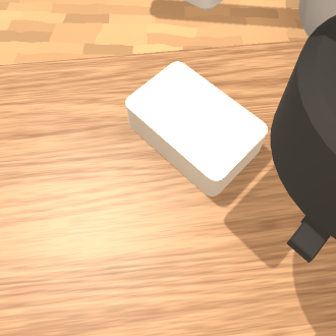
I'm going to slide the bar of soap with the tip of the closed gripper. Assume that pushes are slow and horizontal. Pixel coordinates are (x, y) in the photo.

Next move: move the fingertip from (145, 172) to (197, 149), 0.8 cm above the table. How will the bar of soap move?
It slides, and turns counterclockwise by about 20° (seen from above).
